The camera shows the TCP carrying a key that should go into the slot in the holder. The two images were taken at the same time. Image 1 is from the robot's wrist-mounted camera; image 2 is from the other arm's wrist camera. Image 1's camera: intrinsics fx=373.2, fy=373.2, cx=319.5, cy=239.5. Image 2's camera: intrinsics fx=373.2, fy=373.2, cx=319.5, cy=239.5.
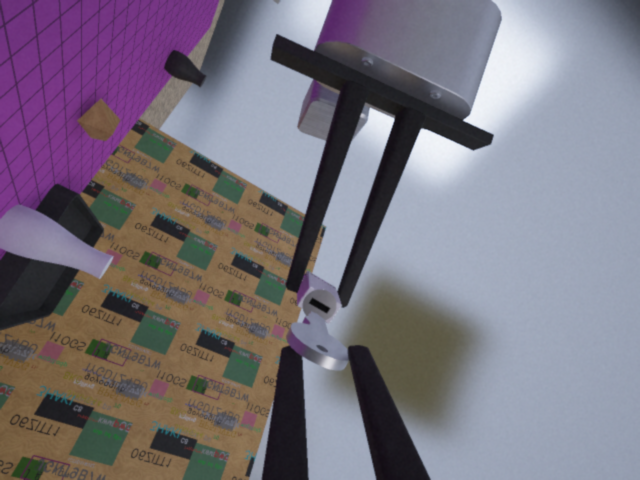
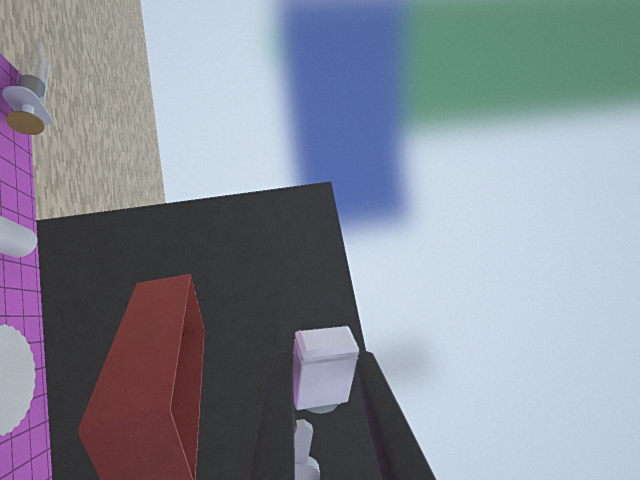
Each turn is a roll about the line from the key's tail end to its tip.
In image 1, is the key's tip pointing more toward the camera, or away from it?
Away
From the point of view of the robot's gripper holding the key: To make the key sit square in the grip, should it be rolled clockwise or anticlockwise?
Anticlockwise
